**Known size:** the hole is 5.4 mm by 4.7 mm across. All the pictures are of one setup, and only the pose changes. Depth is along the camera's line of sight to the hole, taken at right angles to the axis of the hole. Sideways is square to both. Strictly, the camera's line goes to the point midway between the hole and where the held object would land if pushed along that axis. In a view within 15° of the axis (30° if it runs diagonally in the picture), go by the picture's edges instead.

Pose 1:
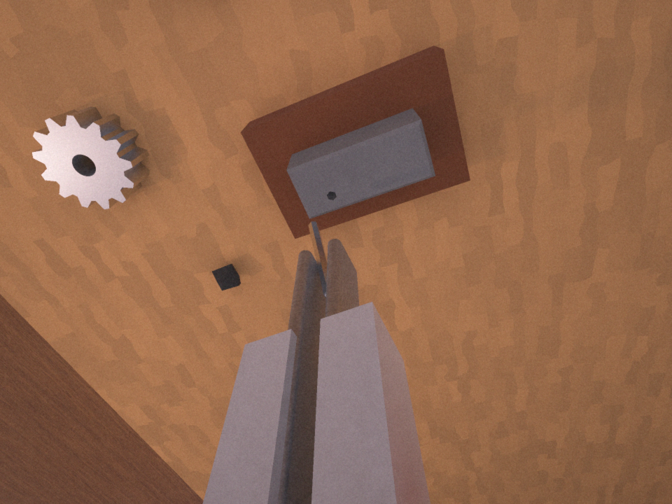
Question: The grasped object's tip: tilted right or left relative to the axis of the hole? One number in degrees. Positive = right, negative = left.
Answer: -9
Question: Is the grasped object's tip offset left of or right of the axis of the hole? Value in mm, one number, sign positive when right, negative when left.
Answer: -8.0
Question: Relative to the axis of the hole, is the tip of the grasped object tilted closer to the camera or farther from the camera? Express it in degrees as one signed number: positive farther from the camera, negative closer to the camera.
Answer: 5
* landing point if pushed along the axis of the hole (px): (316, 202)
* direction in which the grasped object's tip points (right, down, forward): [-0.16, -0.48, 0.87]

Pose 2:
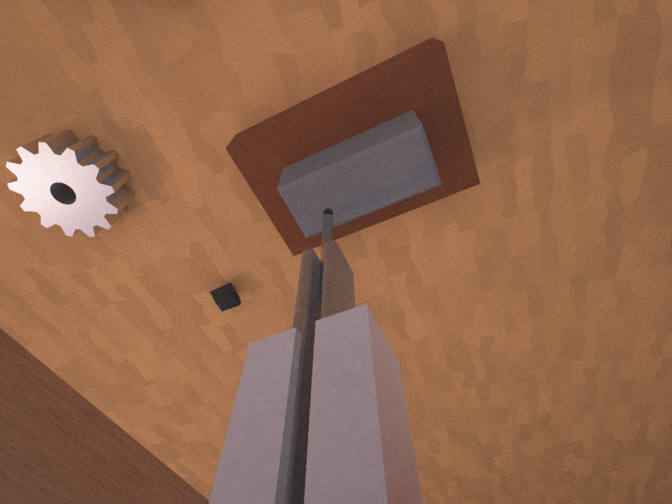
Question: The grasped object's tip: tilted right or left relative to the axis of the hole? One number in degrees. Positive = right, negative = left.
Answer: 0
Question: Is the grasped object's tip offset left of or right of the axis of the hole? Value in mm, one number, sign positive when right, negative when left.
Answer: 0.0
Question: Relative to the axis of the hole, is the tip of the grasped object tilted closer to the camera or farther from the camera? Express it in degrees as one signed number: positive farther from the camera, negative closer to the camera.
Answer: 0
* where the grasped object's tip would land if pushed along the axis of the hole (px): (328, 213)
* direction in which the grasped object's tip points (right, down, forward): [0.00, -0.56, 0.83]

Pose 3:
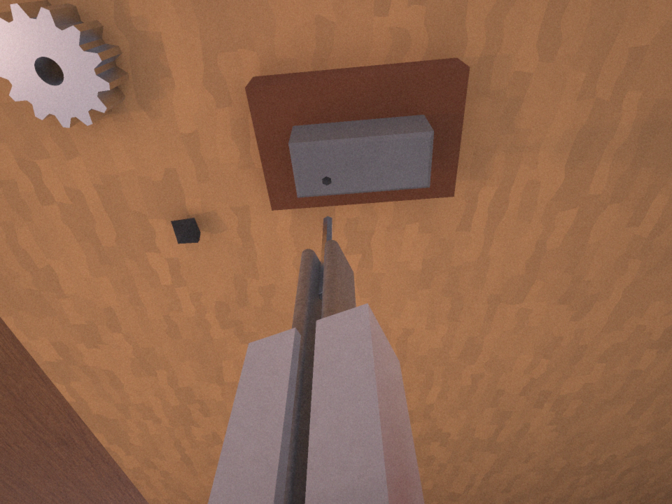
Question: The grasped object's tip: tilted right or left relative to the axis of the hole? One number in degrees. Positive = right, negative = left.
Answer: 1
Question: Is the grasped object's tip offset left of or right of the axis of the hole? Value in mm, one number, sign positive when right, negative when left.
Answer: 1.1
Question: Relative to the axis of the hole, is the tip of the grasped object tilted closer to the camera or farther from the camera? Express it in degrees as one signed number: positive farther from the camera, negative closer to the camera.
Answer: 6
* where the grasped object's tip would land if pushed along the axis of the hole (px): (328, 193)
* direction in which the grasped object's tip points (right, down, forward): [0.00, -0.53, 0.85]

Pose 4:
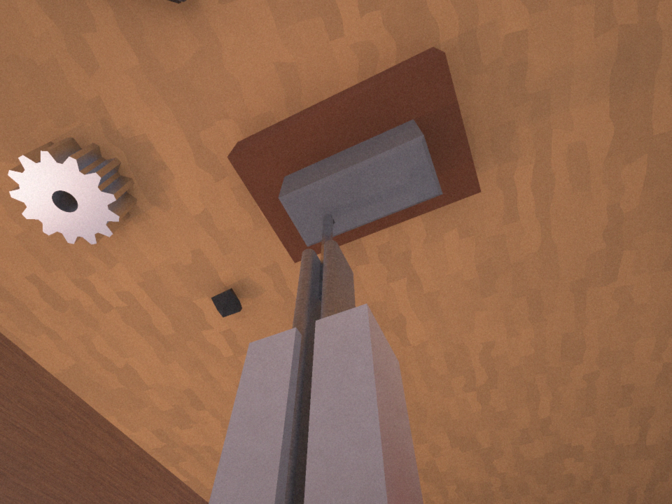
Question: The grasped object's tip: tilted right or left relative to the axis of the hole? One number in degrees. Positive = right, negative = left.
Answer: 0
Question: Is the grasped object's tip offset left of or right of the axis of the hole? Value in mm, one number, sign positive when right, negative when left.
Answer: -0.8
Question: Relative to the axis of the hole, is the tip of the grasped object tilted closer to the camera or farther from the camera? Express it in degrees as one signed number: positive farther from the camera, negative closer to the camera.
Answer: 0
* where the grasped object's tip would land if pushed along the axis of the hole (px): (328, 214)
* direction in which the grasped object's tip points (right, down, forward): [0.00, -0.56, 0.83]

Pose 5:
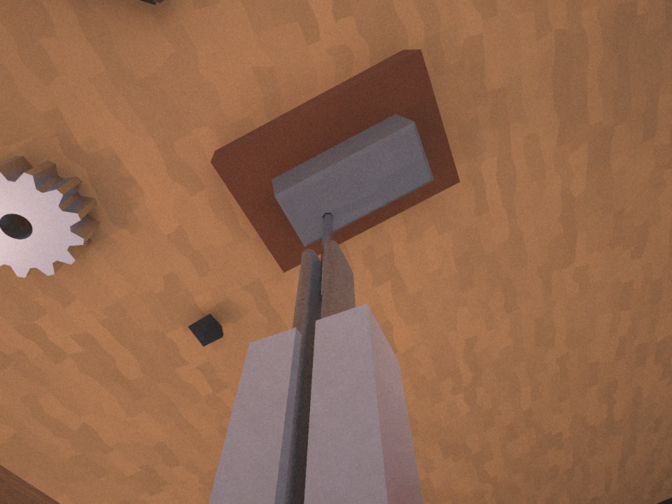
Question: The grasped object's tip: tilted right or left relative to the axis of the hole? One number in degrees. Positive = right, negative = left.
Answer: 13
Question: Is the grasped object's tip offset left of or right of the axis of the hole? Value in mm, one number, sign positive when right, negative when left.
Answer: 0.1
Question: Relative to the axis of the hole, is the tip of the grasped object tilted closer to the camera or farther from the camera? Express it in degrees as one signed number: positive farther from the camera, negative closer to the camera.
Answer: -2
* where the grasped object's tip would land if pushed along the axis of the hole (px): (327, 217)
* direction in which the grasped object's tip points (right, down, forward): [0.00, -0.56, 0.83]

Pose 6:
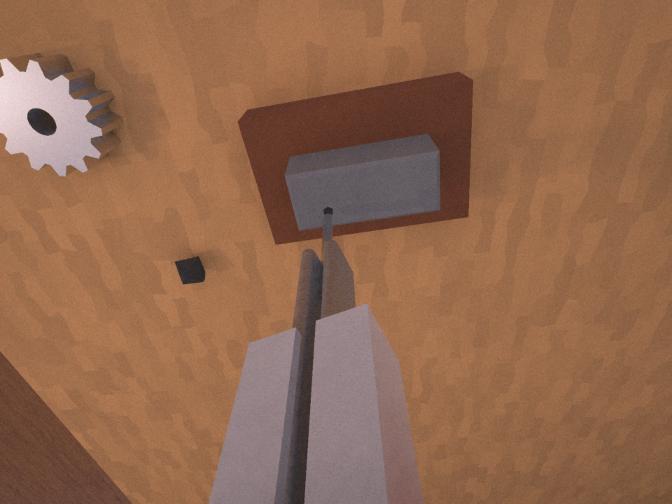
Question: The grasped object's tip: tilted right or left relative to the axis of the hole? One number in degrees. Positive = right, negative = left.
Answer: 0
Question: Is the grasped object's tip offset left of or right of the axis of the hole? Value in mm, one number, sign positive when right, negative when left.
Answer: 0.0
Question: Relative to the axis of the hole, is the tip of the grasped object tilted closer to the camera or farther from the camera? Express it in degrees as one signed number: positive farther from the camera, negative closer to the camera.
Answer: 0
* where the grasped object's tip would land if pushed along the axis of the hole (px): (328, 211)
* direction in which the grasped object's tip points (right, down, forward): [0.00, -0.56, 0.83]

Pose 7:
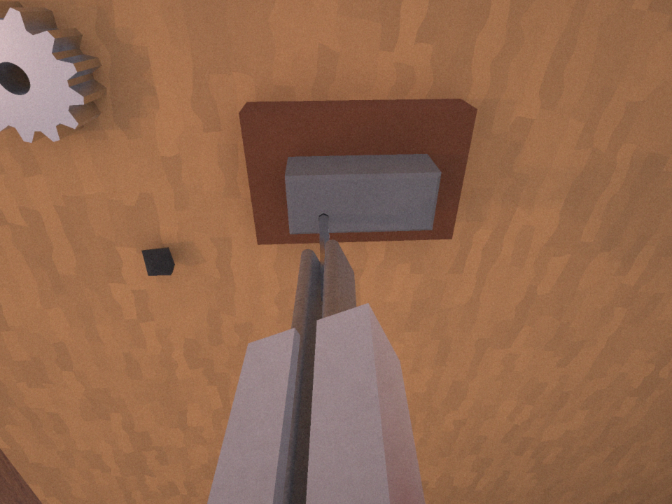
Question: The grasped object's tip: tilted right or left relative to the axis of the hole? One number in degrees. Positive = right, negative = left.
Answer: 0
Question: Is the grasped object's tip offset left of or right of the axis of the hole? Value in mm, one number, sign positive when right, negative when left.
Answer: 0.0
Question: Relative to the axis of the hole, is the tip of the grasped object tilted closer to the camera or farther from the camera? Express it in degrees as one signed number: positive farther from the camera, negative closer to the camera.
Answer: 0
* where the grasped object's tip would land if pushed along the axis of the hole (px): (323, 217)
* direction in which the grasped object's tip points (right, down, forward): [-0.05, -0.55, 0.83]

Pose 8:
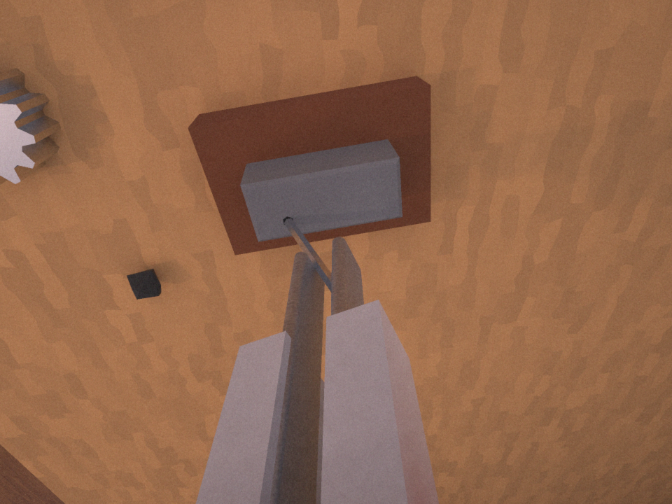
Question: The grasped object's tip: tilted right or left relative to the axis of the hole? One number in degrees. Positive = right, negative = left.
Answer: -20
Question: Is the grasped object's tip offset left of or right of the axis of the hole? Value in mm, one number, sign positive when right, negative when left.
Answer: 0.1
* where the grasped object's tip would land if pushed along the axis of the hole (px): (288, 221)
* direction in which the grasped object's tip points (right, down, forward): [-0.43, -0.53, 0.73]
